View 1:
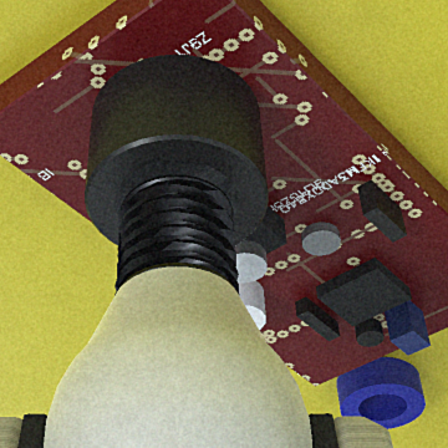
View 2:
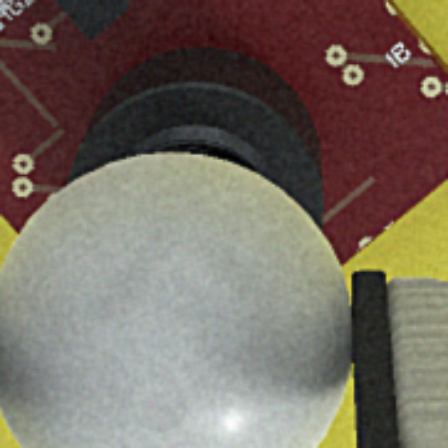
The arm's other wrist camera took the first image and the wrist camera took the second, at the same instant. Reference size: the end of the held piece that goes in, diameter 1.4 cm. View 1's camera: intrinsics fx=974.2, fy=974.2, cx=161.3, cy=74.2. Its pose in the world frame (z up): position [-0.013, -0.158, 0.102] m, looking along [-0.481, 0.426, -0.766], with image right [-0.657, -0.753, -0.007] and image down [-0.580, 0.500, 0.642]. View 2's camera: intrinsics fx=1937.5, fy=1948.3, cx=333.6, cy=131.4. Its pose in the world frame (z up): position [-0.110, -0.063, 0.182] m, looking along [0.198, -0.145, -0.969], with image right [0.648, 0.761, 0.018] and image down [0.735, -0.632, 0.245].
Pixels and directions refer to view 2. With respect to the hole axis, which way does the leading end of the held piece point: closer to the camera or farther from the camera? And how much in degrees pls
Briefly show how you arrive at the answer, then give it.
If it were straight, the held piece would be seen about 17° from end-on
It's seen about 17° from end-on
Its back end leans 17 - 17 = 0°
Final answer: 0 deg
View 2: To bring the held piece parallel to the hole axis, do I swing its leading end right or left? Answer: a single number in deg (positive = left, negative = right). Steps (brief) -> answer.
Leading end at [193, 214]
30 mm back along its center line: [171, 336]
If it were straight, that would be at [171, 336]
The difference has a component of 0.0 px left
At about 14.2 px/mm, that's 0.0 / 14.2 = 0.0 mm
Its back end leans asin(0.0 / 30) = 0° that way
Final answer: 0
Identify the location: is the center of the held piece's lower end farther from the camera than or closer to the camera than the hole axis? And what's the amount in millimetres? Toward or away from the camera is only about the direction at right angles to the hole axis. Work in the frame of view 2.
0.0 mm
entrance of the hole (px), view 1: [176, 203]
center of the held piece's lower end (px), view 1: [176, 211]
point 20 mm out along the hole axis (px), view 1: [177, 344]
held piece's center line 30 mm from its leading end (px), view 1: [177, 444]
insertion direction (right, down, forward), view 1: [0.01, -0.64, 0.77]
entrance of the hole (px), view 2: [194, 209]
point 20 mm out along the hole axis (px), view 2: [180, 284]
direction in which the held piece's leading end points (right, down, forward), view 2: [-0.02, -0.24, 0.97]
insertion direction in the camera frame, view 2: [-0.02, -0.24, 0.97]
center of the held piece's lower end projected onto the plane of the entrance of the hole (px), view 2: [194, 209]
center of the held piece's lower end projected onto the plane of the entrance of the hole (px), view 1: [176, 203]
